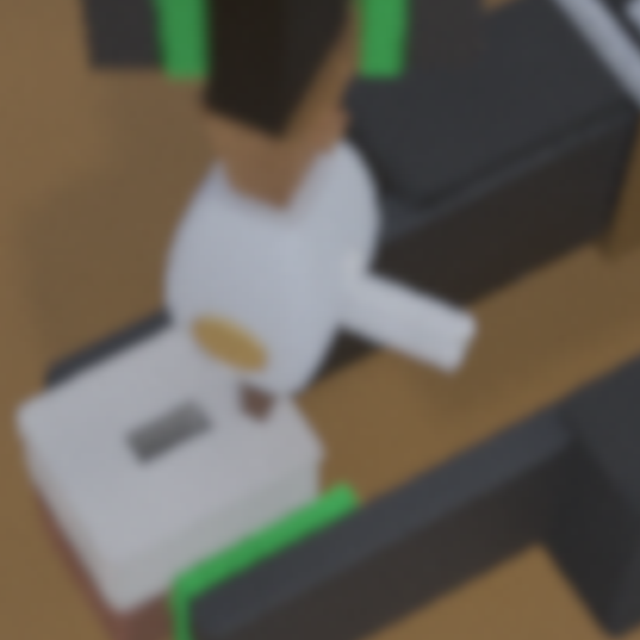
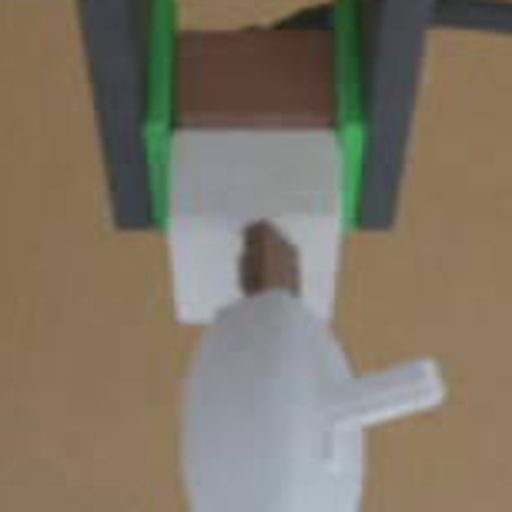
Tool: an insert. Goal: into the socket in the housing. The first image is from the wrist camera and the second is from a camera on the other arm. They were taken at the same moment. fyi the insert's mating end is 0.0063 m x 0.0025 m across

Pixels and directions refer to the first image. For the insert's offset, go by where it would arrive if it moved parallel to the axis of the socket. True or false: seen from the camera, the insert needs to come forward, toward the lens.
True

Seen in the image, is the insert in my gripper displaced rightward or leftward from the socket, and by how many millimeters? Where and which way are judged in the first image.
Rightward, 8.4 mm

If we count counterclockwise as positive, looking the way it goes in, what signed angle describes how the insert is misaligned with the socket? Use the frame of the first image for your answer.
34°

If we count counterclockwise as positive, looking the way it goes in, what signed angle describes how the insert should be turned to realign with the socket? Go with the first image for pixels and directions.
-34°
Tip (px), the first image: (267, 390)
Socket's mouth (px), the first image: (168, 431)
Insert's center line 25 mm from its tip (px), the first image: (273, 228)
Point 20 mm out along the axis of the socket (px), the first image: (157, 311)
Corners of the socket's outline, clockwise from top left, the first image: (120, 435), (195, 396), (215, 427), (140, 467)
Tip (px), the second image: (271, 237)
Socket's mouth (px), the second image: (254, 273)
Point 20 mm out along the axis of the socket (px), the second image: (254, 454)
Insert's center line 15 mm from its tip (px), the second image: (272, 378)
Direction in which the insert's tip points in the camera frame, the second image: [0.00, -0.91, 0.42]
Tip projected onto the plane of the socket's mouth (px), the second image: (271, 224)
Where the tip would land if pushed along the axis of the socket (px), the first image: (267, 399)

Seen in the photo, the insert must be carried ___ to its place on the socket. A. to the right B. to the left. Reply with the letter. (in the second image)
B
